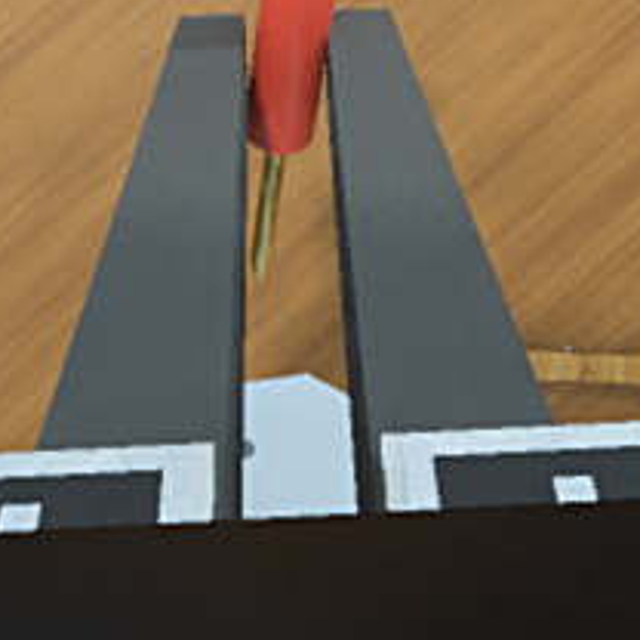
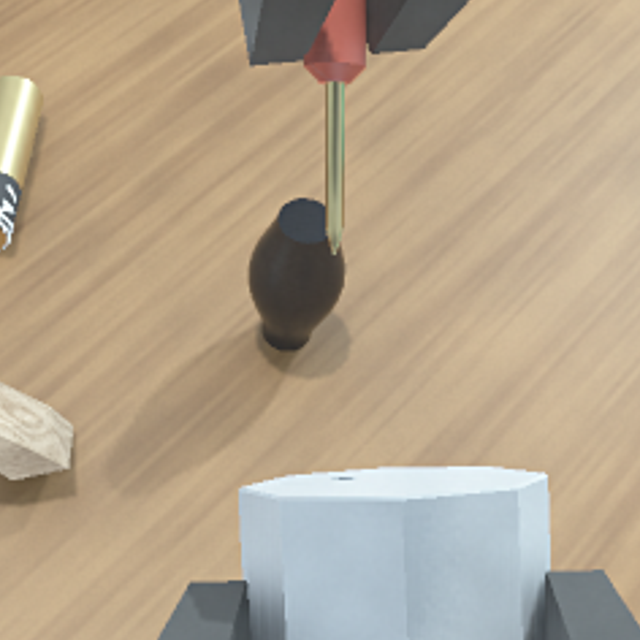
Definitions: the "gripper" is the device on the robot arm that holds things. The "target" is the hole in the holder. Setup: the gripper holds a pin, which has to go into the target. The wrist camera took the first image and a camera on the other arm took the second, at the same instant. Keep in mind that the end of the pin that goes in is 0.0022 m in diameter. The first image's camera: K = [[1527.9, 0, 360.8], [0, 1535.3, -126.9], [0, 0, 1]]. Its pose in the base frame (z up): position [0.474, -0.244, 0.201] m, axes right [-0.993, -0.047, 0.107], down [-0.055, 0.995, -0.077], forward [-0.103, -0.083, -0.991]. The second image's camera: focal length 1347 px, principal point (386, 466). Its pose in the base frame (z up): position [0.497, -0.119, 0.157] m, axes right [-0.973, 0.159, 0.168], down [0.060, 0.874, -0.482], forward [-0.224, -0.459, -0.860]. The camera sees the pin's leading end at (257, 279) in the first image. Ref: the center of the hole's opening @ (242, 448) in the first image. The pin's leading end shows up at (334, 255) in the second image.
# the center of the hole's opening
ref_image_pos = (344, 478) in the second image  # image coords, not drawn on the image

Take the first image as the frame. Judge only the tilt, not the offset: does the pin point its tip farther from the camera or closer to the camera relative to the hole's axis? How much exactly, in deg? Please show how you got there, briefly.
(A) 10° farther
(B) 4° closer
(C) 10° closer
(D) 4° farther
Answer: Tip at (257, 279)
30 mm back along its center line: (288, 62)
If it were straight, that would be at (277, 49)
The difference has a component of 11.0 px closer to the camera
At about 5.92 px/mm, that's 11.0 / 5.92 = 1.9 mm
Its tail end leans asin(1.9 / 30) = 4° that way, so its tip points farther from the camera
Final answer: D
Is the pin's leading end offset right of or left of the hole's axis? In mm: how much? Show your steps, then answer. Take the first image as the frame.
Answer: Tip at (257, 279), hole at (242, 448)
Gap along the axis ≈ 26.2 mm
Pushed straight in, it lands at (242, 450)
Its miss has a component of 0.1 px right
Scale that way ≈ 8.62 px/mm
Offset = 0.1 / 8.62 = 0.0 mm
Final answer: 0.0 mm
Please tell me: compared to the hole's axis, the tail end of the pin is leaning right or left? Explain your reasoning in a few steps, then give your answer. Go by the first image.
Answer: Tip at (257, 279)
30 mm back along its center line: (288, 62)
If it were straight, that would be at (277, 49)
The difference has a component of 12.3 px right
At about 10.18 px/mm, that's 12.3 / 10.18 = 1.2 mm
Its tail end leans asin(1.2 / 30) = 2° that way, so its tip points left
Final answer: right
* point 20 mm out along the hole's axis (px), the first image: (253, 320)
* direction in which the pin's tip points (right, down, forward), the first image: [-0.14, 0.84, 0.52]
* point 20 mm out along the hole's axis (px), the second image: (336, 309)
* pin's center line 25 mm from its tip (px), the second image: (334, 33)
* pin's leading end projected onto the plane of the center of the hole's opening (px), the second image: (344, 478)
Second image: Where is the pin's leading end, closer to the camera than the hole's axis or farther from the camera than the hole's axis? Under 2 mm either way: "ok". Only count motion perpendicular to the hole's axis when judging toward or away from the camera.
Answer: ok
